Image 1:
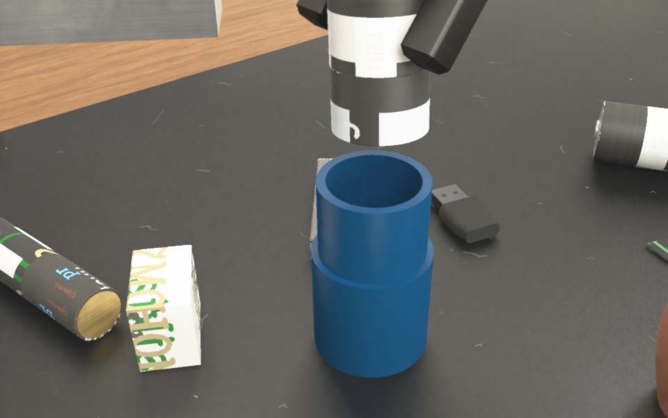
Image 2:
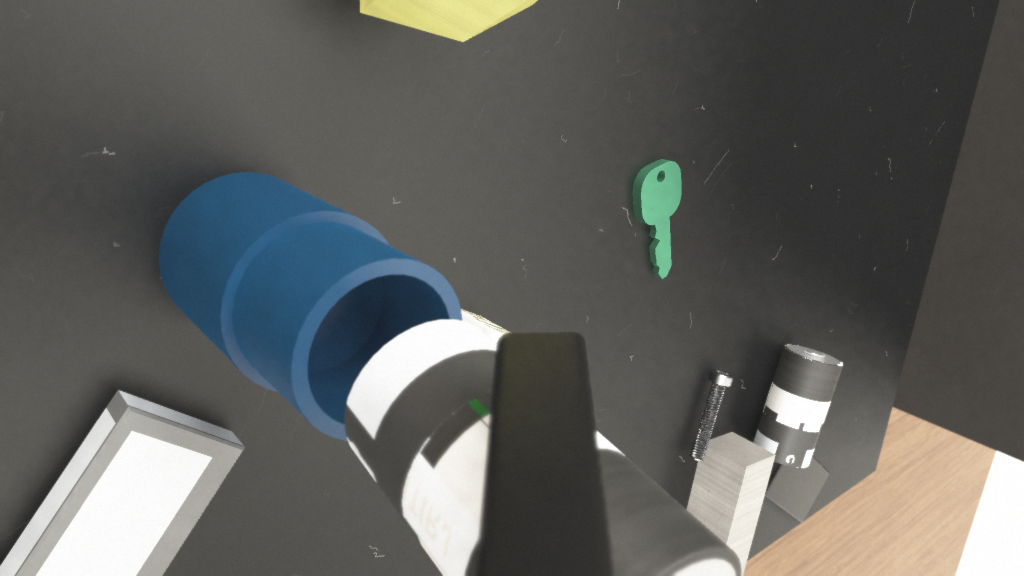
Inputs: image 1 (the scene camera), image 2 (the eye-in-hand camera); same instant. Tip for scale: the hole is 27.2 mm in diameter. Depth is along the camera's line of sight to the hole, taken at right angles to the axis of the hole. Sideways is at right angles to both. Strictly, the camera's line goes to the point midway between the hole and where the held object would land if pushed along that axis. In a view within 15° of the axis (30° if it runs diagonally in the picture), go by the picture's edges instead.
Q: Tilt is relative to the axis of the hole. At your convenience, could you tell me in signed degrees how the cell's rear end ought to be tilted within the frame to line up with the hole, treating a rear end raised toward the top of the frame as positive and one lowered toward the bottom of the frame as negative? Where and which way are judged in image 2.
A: +7.9°
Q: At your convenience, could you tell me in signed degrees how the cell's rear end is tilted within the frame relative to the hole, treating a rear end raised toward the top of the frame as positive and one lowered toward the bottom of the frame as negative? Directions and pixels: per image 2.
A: -7.9°
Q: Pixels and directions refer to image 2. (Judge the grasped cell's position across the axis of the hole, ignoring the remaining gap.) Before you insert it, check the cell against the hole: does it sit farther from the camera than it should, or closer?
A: Closer
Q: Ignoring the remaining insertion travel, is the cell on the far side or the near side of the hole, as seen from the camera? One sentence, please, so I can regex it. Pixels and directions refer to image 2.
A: It is on the near side.
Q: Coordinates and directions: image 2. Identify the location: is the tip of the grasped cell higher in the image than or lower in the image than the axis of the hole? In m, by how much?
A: 0.0017 m lower
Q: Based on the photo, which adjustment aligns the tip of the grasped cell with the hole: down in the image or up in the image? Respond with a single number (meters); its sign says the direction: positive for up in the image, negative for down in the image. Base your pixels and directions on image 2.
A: 0.0017
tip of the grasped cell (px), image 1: (380, 128)
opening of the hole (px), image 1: (373, 179)
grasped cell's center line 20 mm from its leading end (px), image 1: (379, 55)
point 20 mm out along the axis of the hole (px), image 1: (375, 115)
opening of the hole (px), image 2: (383, 352)
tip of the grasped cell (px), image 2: (424, 395)
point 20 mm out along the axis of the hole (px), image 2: (453, 401)
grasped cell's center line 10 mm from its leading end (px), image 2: (458, 432)
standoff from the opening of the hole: 0.0153 m
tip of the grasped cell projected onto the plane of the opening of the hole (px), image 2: (373, 357)
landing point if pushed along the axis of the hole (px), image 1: (378, 176)
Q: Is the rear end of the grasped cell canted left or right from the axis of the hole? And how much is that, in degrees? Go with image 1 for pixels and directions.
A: 1.6 deg left
